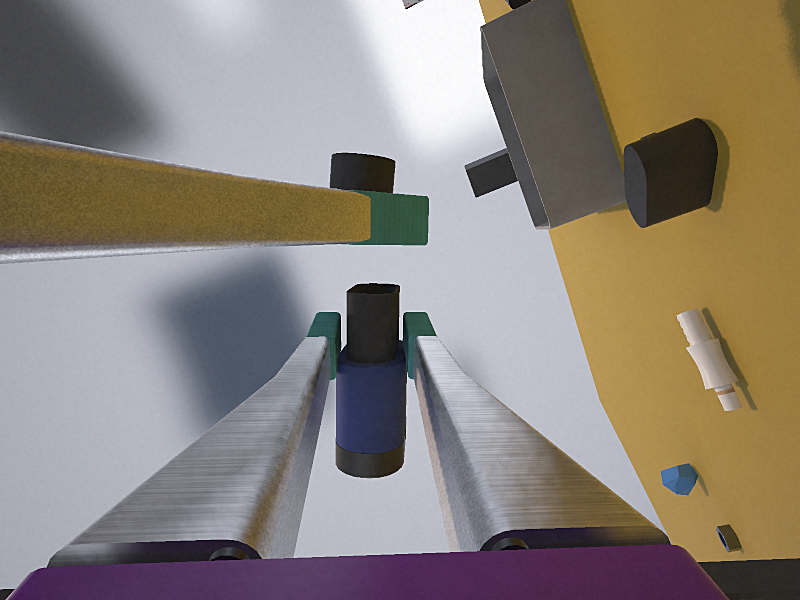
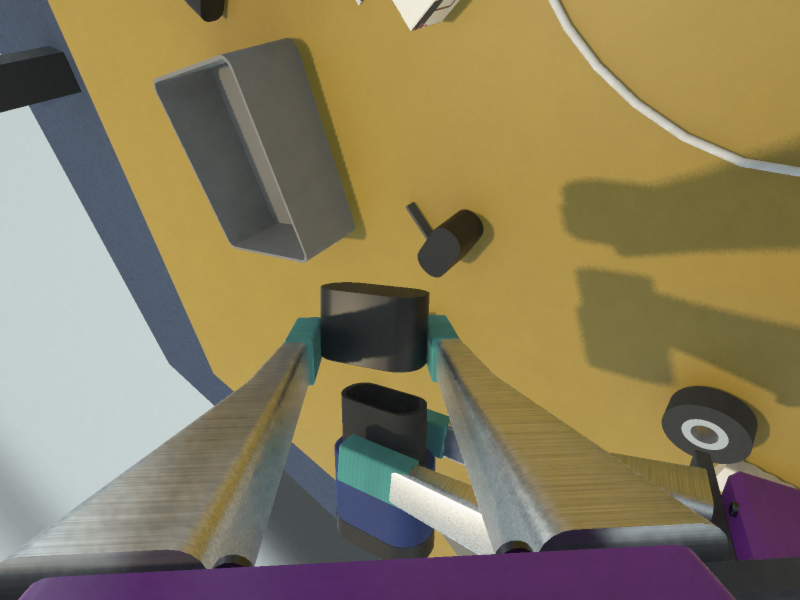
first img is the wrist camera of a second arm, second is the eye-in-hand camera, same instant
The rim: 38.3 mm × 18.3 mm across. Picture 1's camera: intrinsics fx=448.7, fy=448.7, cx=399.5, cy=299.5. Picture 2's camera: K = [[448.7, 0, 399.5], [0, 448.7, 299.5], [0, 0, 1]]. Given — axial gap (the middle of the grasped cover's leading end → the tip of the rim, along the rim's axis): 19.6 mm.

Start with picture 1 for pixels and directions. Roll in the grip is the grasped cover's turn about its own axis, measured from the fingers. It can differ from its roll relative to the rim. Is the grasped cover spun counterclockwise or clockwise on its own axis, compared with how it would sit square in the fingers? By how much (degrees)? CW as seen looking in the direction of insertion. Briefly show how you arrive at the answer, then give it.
Across its leading end, its midline runs from [327, 234] to [386, 239]
Square in the fingers, that would run from [330, 234] to [382, 238]
So it's rolled about 28° clockwise
So: clockwise, 28°

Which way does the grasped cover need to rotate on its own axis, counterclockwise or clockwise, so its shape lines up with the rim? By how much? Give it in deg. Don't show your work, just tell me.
clockwise, 9°

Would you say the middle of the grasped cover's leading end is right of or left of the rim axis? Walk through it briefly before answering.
Leading end at [357, 236], rim at [374, 288]
Gap along the axis ≈ 19.6 mm
Pushed straight on, it lands at [357, 287]
Its miss has a component of 17.8 px left
Scale that way ≈ 2.6 px/mm
Offset = 17.8 / 2.6 = 6.8 mm
So: left

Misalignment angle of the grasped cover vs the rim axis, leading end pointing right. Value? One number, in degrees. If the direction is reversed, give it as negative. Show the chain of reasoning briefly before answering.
Leading end at [357, 236]
20 mm back along its center line: [361, 182]
If it were straight, that would be at [357, 182]
The difference has a component of 3.7 px right
At about 2.69 px/mm, that's 3.7 / 2.69 = 1.4 mm
Its back end leans asin(1.4 / 20) = 4° that way, so its leading end points left
So: -4

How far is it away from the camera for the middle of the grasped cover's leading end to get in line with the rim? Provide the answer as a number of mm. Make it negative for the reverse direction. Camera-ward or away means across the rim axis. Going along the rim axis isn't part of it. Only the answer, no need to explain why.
-0.7

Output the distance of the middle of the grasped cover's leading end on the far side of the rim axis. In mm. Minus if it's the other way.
0.7

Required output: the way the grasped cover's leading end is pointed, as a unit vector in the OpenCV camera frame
[-0.09, 0.99, 0.14]

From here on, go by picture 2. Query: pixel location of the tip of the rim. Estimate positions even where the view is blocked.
[383, 397]

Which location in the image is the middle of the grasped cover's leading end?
[372, 358]

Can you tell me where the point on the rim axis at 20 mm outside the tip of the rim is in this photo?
[382, 351]

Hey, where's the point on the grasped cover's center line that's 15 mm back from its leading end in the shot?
[373, 320]

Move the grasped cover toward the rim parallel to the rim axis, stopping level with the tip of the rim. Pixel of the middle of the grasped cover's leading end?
[373, 404]
